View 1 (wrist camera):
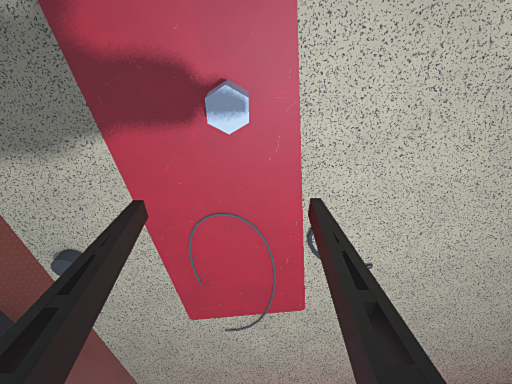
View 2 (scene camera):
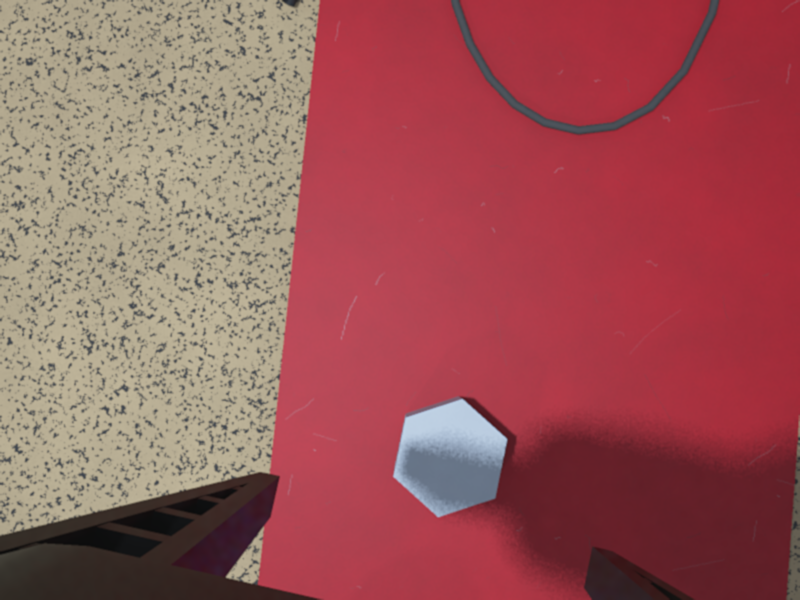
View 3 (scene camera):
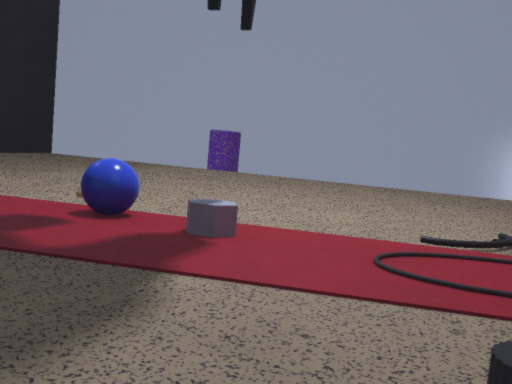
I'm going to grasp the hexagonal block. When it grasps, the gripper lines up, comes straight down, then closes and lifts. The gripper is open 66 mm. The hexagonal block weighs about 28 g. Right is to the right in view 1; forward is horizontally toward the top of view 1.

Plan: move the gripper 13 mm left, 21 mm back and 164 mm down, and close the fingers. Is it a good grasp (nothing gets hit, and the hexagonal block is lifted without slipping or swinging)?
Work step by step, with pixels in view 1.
Open fingertips: (195, 125) and (262, 125)
Their height above the table: 7 mm
Way in: clear.
The fingers overlap it by 18 mm from their tips.
They meet a corner or a slope.
That's too steep for friction to hold.
Answer: No.
